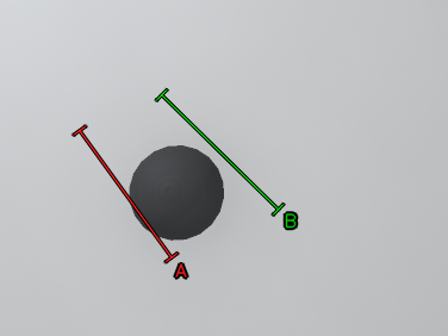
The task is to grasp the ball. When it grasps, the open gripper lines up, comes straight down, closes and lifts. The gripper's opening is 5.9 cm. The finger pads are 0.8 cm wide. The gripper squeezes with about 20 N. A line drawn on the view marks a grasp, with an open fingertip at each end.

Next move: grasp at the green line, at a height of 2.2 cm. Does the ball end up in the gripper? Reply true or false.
false
